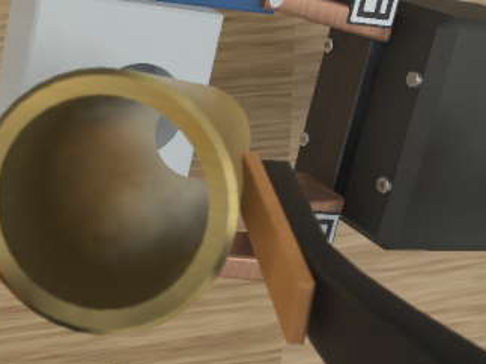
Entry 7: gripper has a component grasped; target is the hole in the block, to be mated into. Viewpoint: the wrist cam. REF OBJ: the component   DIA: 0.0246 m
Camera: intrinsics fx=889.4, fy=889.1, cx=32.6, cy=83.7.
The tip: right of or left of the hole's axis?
Right

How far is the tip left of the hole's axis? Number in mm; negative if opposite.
-3.9

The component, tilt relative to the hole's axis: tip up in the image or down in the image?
Down

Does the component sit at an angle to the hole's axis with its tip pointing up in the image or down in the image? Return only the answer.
Down

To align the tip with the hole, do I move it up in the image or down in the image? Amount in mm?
4.4 mm down

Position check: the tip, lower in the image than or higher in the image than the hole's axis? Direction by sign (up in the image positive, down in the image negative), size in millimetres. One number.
4.4

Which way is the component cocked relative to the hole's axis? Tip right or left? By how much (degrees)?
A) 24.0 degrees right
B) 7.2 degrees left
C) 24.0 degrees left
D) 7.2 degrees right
A

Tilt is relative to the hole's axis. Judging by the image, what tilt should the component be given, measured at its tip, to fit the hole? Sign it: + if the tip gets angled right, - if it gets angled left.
-24.0°

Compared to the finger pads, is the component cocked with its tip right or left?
Right

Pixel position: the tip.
(196,136)

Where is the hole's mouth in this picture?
(137,110)

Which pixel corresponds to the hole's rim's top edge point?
(139,63)

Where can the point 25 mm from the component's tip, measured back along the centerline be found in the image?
(188,141)

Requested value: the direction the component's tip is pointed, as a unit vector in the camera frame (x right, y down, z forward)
[0.25, 0.01, 0.97]

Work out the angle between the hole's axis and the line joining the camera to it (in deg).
24.7

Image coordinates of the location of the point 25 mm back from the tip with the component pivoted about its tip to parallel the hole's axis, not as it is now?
(239,176)

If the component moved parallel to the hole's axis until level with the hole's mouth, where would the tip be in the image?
(152,94)

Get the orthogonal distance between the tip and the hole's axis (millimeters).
5.9
